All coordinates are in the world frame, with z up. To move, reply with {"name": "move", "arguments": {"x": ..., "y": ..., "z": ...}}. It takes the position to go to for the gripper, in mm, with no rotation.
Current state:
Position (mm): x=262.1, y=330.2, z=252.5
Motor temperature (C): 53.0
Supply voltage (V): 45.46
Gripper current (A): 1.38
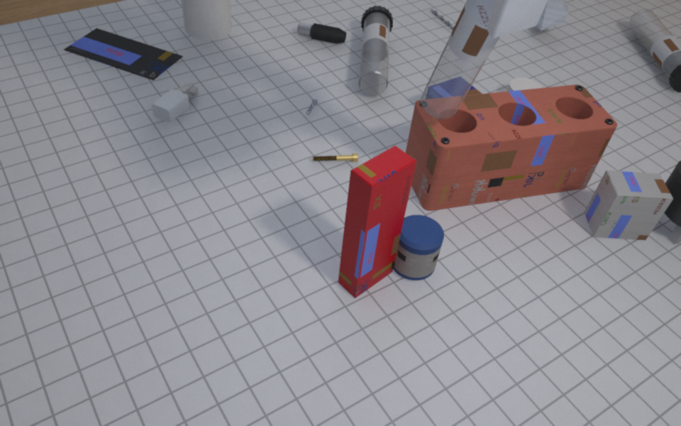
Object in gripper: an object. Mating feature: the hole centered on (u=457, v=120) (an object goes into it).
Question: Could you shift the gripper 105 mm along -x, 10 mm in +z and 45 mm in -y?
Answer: {"name": "move", "arguments": {"x": 157.1, "y": 285.2, "z": 262.5}}

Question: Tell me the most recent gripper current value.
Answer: 1.38 A

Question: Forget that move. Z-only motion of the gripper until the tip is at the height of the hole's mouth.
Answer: {"name": "move", "arguments": {"x": 262.1, "y": 330.2, "z": 236.5}}
